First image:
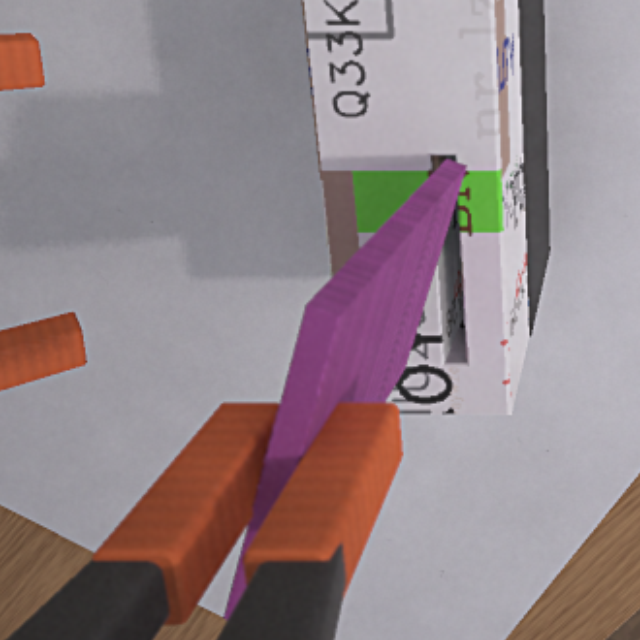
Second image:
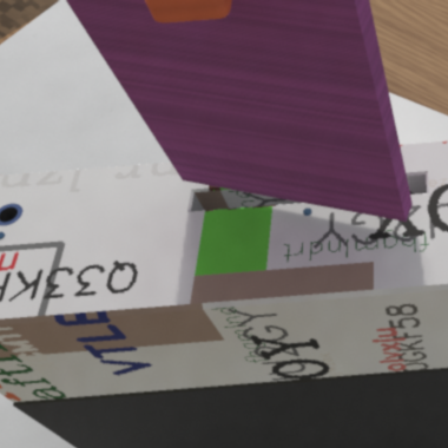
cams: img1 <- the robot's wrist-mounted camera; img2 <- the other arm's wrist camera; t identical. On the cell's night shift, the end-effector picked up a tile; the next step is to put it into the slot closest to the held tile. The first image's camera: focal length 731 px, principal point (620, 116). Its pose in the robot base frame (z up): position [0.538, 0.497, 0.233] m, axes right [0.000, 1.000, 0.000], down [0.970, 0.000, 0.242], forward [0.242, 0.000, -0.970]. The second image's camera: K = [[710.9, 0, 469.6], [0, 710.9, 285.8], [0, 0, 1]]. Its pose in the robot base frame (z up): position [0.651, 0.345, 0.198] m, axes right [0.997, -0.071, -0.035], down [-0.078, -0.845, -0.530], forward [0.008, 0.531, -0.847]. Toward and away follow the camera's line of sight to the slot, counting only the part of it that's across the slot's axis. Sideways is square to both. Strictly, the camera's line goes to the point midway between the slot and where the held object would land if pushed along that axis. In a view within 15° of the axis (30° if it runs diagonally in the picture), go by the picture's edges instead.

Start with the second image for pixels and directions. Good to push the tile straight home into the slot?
No. Twist the tile 19° counterclockwise, as seen from its rear end. Shift the tile 3.1 mm right and 3.5 mm farther from the camera. Then guide it straight in.
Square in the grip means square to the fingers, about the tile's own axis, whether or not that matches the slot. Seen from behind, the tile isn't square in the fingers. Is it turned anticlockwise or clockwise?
clockwise
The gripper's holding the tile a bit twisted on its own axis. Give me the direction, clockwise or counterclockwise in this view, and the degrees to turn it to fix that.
Counterclockwise, 19°
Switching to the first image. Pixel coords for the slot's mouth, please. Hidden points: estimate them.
(449, 264)
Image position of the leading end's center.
(425, 266)
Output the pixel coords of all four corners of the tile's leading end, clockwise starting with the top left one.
(447, 158), (467, 165), (406, 366), (387, 360)
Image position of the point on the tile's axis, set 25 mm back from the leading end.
(389, 317)
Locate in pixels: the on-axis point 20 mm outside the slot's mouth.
(428, 304)
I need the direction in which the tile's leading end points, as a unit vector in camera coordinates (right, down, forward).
[0.03, -0.22, 0.98]
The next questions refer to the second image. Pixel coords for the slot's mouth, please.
(309, 191)
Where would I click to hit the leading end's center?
(295, 192)
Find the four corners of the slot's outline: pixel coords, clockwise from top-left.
(193, 190), (425, 172), (426, 191), (189, 210)
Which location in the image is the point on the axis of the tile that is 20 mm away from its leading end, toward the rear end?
(268, 132)
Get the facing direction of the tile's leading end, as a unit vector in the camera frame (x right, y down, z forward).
[0.06, 0.50, 0.87]
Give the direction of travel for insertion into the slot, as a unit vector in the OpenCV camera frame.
[0.03, 0.53, 0.85]
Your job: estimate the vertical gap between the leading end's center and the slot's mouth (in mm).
4.9
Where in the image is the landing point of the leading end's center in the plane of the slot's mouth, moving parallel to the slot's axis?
(300, 206)
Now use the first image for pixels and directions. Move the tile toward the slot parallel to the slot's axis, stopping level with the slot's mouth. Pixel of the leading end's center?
(431, 257)
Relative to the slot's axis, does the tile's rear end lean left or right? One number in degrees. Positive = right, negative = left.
-2
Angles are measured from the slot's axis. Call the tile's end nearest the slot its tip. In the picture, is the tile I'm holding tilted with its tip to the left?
No
